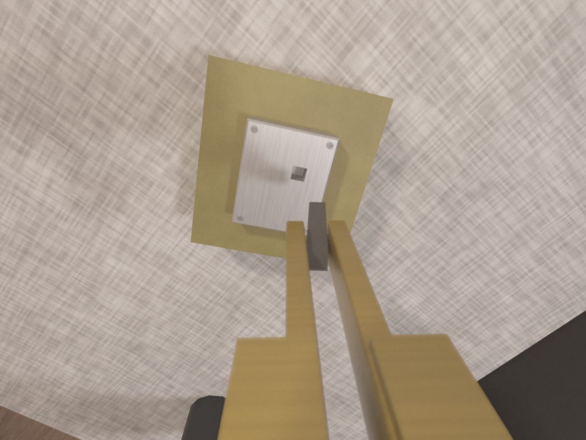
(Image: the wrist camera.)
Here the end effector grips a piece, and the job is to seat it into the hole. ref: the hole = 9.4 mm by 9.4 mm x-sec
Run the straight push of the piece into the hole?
Not yet. Tilt the piece's rear end 5 degrees to the right and 2 degrees away from the viewer, pivoting on its leading end. Roll it 13 degrees clockwise, as seen from its rear end. Move the piece 0.007 m to the left and 0.010 m toward the viewer. Then slide it straight in.
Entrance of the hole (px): (298, 174)
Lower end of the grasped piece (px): (317, 209)
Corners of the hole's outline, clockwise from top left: (293, 166), (306, 168), (303, 181), (290, 179)
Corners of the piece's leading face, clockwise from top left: (309, 201), (325, 202), (324, 217), (309, 216)
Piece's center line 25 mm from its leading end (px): (316, 228)
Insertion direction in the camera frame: [-0.02, -0.40, 0.91]
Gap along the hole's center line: 0.042 m
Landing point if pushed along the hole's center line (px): (311, 186)
